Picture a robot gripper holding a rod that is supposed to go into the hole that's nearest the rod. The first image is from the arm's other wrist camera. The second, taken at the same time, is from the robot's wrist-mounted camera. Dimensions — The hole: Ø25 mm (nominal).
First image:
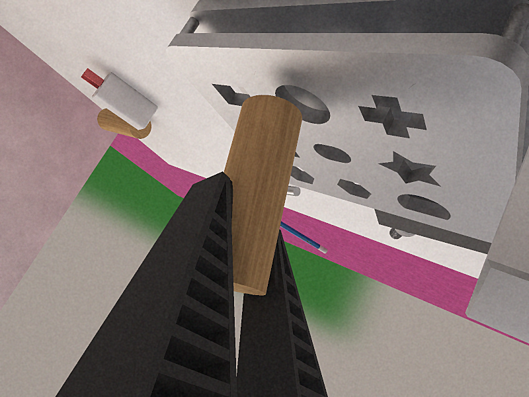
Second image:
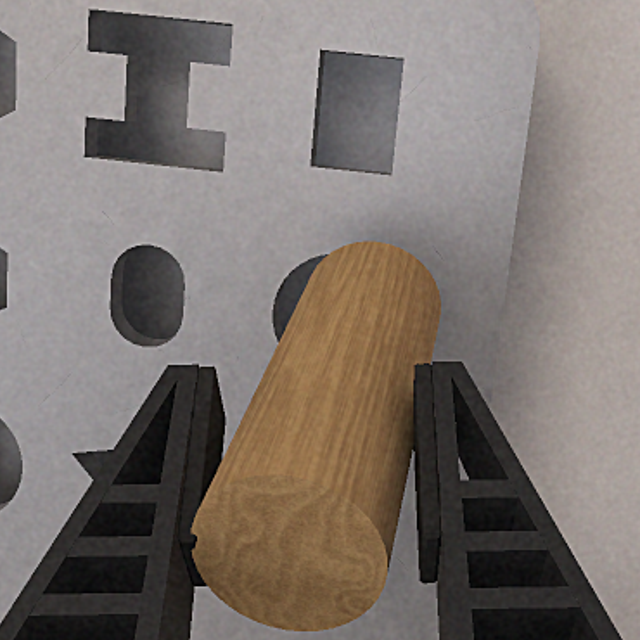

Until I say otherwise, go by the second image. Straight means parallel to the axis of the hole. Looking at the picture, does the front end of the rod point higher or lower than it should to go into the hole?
higher

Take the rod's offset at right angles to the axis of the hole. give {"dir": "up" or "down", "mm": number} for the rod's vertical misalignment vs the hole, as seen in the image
{"dir": "up", "mm": 4.8}

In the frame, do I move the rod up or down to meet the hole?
down

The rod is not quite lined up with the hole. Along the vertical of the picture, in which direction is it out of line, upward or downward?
Upward

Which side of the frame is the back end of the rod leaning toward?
Left

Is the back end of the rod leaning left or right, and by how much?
Left, 4°

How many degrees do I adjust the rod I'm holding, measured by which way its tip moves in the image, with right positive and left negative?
-4°

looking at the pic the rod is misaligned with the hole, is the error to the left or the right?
to the right
